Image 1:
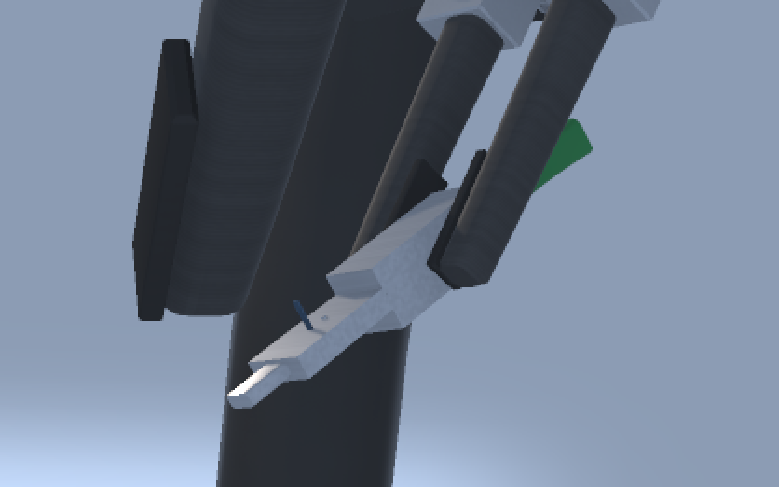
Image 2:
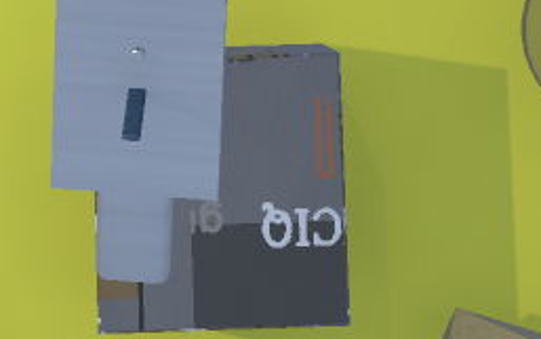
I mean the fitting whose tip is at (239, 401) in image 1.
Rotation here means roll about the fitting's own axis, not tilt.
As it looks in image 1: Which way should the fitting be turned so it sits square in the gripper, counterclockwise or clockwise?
Clockwise

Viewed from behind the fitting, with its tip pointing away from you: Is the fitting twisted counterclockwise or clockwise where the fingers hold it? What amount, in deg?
Clockwise, 5°
